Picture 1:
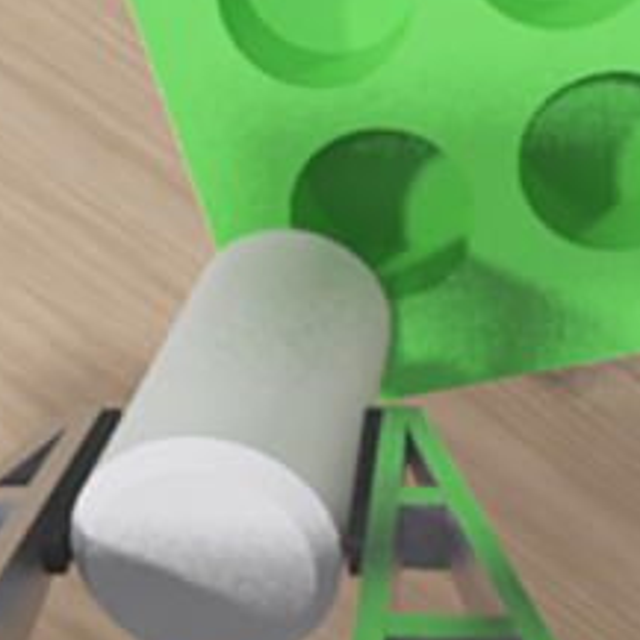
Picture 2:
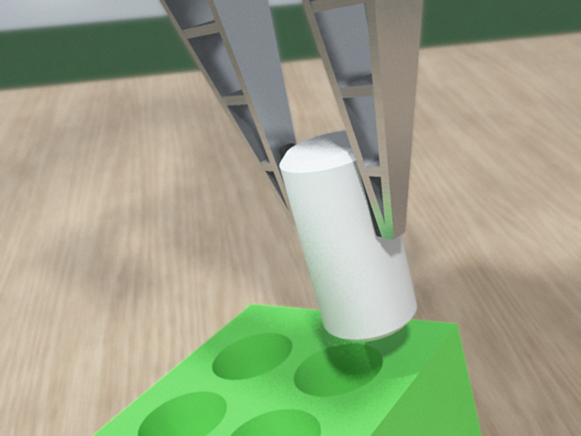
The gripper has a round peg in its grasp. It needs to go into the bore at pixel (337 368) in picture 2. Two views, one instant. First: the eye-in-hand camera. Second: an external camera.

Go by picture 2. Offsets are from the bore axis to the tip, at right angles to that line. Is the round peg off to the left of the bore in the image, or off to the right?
It's off to the right.
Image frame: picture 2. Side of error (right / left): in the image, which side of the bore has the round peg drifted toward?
Right
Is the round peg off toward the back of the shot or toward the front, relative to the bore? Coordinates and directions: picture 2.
Toward the front
